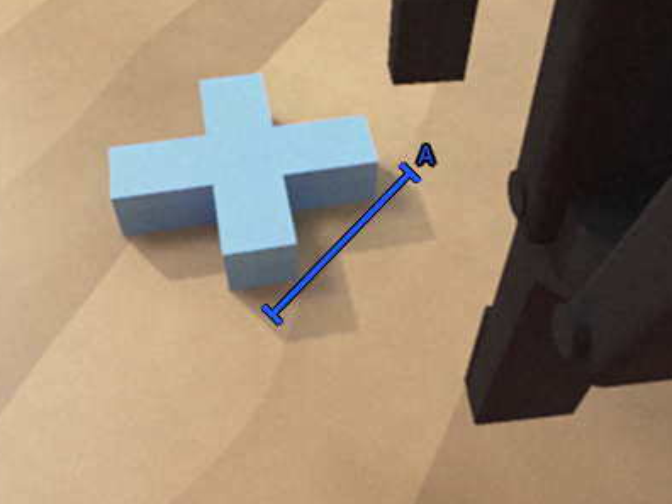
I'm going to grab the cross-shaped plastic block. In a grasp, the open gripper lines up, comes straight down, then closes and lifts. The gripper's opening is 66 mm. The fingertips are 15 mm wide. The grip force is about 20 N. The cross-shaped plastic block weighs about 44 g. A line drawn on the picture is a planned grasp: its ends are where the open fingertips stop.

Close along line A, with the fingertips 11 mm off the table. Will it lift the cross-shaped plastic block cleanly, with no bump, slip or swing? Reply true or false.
false
